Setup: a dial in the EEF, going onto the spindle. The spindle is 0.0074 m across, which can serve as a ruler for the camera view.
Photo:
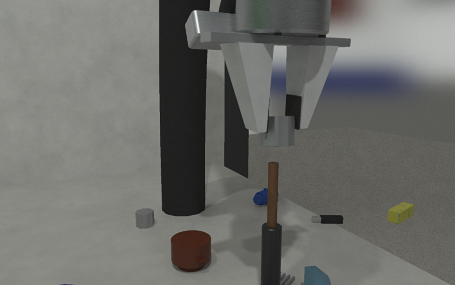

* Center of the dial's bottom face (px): (276, 145)
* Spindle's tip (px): (273, 162)
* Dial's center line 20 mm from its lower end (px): (276, 117)
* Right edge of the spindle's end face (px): (278, 163)
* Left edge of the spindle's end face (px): (268, 162)
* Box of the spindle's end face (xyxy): [268, 161, 278, 164]
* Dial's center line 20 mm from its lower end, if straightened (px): (277, 117)
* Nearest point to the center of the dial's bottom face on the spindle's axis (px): (273, 145)
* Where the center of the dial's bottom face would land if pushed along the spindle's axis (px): (276, 162)
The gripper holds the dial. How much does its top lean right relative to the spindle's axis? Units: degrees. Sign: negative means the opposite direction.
-1.9
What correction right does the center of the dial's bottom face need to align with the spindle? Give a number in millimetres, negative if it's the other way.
-1.8
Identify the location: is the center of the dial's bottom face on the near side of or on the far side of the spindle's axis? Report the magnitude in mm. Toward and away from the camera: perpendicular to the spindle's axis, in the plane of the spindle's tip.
Unclear from this view: somewhere between 1.0 mm to the near side and 12.0 mm to the far side. I'd look again from closer, or from another side.
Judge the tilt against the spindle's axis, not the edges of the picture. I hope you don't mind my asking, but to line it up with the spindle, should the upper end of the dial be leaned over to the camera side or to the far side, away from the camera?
Camera side
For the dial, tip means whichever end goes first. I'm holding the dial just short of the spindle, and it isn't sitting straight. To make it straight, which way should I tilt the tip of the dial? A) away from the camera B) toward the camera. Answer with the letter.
A
